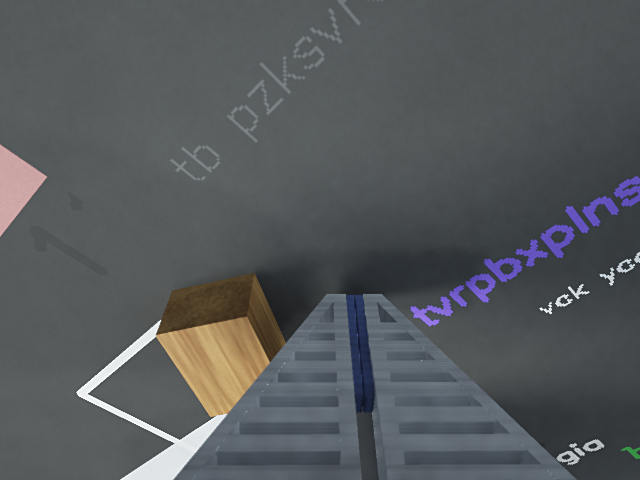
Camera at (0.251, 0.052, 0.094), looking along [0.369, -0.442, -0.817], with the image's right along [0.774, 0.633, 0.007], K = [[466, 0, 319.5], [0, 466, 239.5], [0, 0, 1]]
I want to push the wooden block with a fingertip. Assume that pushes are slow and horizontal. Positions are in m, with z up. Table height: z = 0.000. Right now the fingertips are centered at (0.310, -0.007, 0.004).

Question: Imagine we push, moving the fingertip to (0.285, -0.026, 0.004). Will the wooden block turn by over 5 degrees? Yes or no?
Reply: Yes
